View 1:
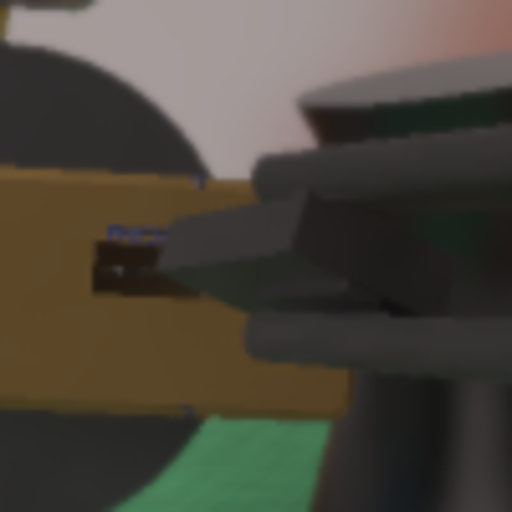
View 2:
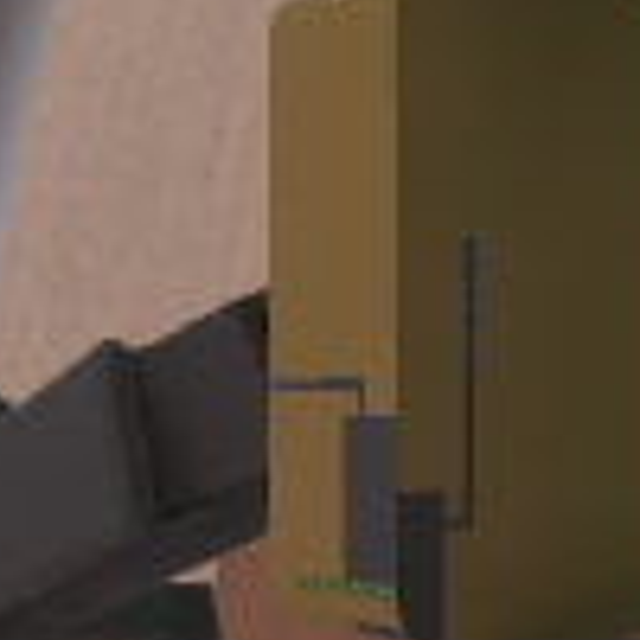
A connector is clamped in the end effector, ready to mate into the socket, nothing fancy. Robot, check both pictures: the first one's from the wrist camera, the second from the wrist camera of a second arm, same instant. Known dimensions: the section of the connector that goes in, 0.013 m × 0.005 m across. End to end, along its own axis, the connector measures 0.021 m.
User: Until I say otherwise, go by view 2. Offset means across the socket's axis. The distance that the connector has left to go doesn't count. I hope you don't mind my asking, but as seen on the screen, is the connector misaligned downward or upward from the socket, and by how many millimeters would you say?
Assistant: Downward, 3 mm
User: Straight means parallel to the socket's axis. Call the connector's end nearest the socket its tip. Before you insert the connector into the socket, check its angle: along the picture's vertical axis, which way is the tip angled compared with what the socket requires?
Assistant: Up
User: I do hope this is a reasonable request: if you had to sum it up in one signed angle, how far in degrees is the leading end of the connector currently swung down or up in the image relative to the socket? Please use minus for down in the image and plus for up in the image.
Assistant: +15.5°
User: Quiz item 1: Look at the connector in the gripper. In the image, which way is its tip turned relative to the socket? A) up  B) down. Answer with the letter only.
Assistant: A
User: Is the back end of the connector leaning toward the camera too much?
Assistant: Yes
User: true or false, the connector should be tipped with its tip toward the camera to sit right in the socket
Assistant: true
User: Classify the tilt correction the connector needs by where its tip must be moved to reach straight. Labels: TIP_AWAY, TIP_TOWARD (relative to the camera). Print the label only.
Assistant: TIP_TOWARD
